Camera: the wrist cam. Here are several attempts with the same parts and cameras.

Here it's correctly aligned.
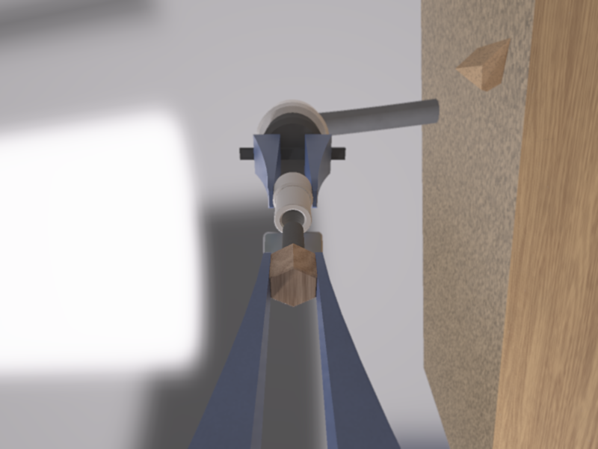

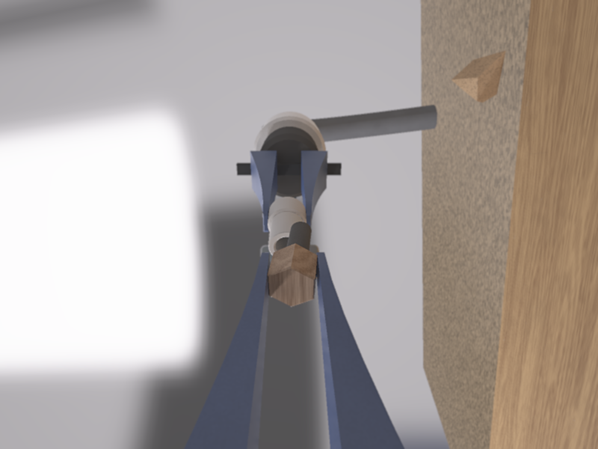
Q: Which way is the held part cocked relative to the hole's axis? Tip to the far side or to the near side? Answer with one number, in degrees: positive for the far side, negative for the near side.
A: 0
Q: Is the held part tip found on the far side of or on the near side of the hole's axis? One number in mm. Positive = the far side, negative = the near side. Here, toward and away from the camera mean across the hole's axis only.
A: -12.8
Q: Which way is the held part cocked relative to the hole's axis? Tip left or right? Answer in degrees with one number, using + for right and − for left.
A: 7
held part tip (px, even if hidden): (301, 229)
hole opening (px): (286, 247)
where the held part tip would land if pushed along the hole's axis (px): (301, 224)

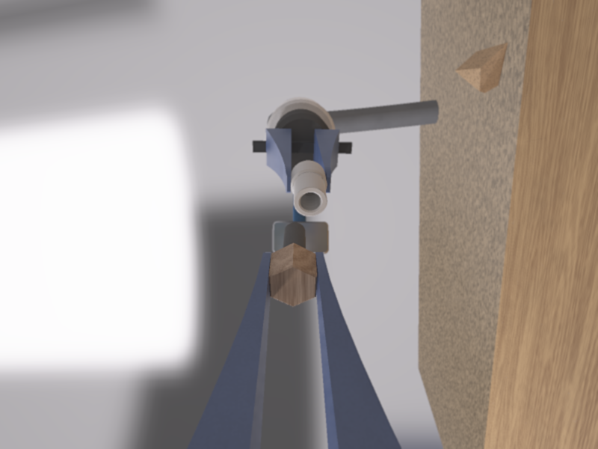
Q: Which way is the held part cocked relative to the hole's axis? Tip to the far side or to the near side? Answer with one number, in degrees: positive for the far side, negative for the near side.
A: 2
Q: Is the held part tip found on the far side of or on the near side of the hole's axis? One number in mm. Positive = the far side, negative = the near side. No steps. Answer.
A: -1.3
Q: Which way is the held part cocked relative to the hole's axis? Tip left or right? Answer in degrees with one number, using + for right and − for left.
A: 1
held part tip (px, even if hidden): (294, 230)
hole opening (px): (310, 202)
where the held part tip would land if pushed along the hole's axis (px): (294, 200)

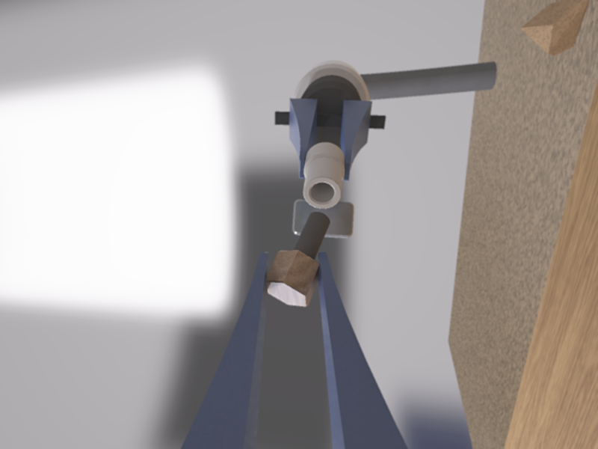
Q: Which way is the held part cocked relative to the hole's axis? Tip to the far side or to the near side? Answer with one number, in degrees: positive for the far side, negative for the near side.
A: -16
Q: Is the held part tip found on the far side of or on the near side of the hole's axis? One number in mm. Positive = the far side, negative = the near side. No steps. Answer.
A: 2.4
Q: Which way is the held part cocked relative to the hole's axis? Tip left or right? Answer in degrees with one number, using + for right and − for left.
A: 16
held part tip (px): (320, 217)
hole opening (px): (322, 193)
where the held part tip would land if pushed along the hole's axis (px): (322, 198)

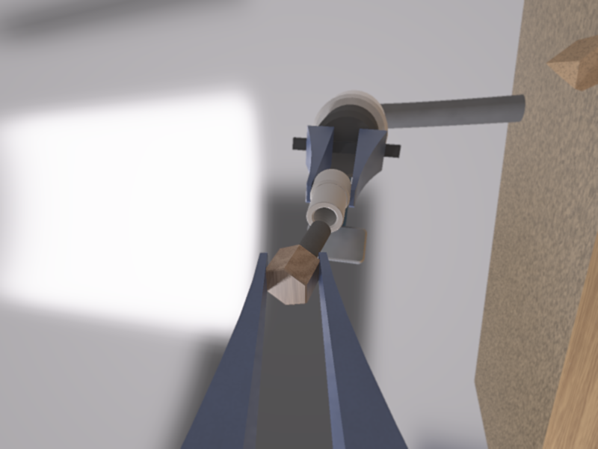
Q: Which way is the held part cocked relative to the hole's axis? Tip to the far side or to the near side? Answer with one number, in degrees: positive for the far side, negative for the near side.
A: -4
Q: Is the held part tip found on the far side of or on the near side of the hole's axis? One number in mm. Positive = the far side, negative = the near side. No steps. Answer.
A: -1.8
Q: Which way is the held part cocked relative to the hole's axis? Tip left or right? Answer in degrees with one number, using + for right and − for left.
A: 12
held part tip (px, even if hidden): (321, 228)
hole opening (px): (324, 218)
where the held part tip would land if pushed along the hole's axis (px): (324, 214)

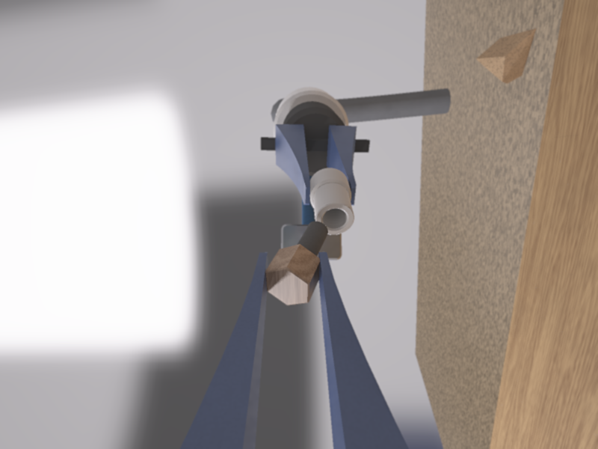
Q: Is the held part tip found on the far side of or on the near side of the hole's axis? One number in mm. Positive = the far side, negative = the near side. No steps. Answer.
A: 0.6
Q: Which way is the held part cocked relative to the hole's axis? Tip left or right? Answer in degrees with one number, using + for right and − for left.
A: 21
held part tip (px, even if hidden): (318, 228)
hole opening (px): (334, 219)
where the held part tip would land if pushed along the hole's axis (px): (317, 223)

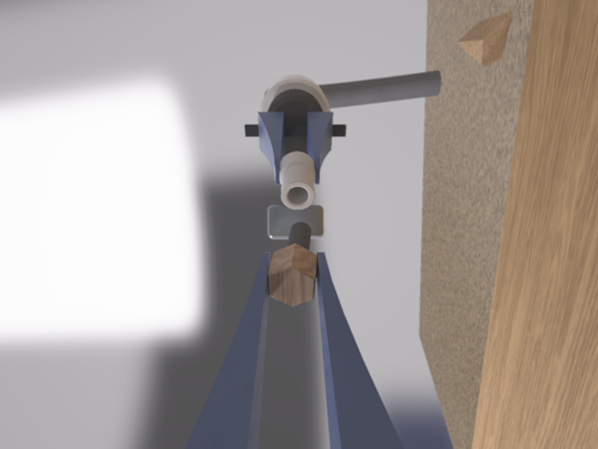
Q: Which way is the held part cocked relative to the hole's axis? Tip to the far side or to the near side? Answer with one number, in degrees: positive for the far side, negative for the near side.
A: 6
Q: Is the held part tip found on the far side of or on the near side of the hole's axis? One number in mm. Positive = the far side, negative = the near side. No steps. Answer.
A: -1.2
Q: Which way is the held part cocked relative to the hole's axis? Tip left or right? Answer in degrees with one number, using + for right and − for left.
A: 7
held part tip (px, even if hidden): (301, 229)
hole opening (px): (298, 196)
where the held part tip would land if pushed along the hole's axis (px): (299, 194)

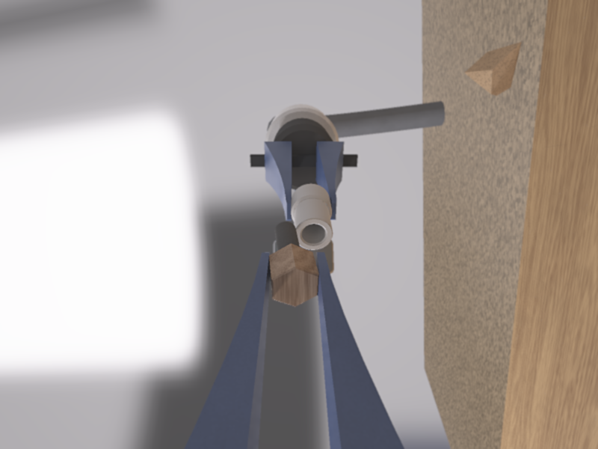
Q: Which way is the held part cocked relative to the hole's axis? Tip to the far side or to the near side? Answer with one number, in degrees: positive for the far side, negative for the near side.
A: 0
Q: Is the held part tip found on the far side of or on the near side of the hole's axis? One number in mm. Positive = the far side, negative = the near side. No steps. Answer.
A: -4.0
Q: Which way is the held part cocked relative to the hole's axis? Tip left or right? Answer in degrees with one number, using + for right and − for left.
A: -7
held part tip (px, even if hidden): (285, 229)
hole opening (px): (313, 234)
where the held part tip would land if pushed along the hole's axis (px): (285, 228)
